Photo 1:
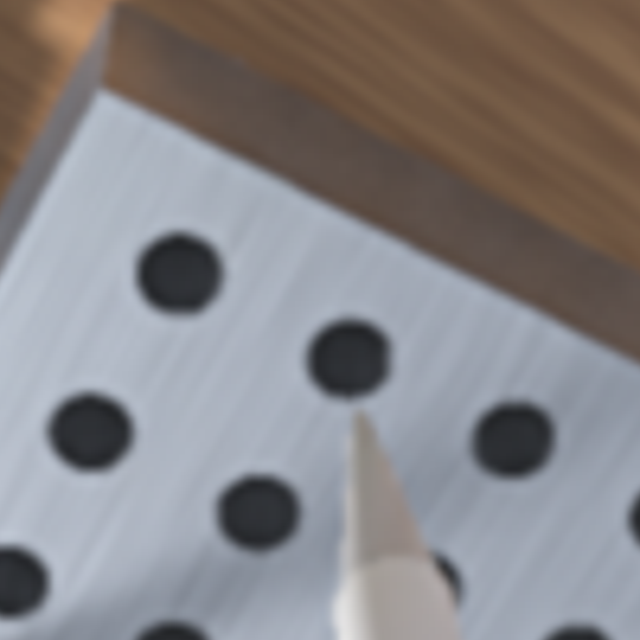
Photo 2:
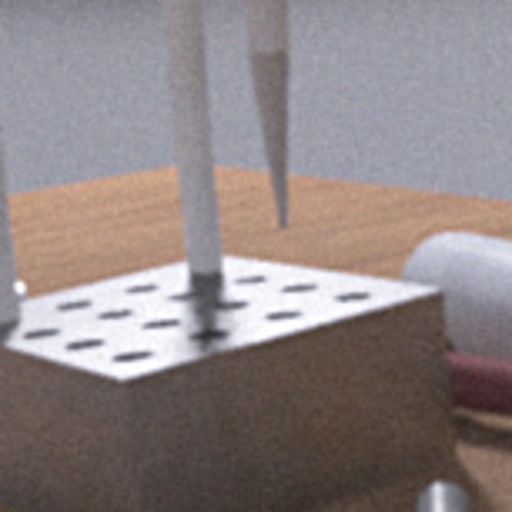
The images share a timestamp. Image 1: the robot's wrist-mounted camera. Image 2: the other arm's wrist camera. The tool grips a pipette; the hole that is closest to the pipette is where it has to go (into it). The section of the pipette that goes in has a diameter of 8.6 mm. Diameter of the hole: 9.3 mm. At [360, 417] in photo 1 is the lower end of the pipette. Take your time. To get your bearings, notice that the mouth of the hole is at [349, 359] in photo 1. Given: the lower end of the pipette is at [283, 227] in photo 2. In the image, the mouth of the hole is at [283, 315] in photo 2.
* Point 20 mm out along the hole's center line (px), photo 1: [363, 439]
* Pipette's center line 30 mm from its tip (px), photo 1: [386, 564]
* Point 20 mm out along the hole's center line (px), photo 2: [275, 224]
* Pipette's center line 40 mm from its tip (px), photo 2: [267, 41]
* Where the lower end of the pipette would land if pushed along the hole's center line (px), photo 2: [292, 315]
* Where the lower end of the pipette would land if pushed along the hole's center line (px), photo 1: [347, 342]
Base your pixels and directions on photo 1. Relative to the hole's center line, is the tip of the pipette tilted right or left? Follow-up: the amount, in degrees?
0°
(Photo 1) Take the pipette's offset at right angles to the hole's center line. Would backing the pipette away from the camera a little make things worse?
No
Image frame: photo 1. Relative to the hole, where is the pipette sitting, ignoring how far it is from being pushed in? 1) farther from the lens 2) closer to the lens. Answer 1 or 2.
2
